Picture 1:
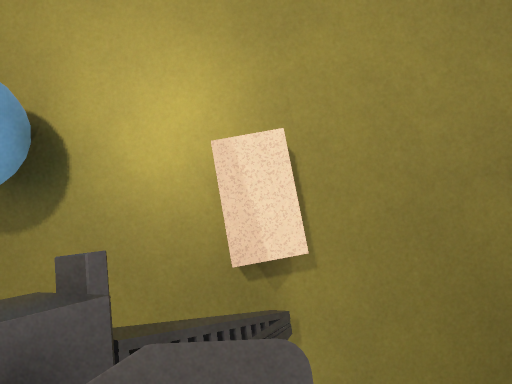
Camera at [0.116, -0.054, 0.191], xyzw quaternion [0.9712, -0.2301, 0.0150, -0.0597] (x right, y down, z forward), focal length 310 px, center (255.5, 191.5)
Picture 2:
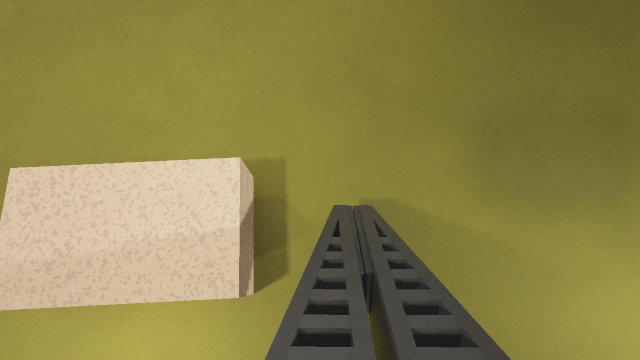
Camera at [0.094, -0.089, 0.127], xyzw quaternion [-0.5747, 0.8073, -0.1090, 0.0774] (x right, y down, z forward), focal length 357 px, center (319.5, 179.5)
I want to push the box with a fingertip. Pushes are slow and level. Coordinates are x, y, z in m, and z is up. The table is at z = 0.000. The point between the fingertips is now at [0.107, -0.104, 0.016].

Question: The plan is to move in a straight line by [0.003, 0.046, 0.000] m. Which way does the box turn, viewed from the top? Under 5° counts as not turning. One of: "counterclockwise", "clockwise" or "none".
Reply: clockwise

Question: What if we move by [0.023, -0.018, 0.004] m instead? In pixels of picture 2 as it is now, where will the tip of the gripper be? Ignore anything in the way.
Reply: [379, 136]

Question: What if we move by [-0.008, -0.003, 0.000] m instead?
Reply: [371, 243]

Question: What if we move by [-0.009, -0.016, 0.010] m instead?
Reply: [418, 227]

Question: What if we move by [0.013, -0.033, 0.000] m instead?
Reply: [433, 153]

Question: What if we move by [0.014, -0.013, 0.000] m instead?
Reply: [372, 168]

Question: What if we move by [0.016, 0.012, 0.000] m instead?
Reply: [299, 186]
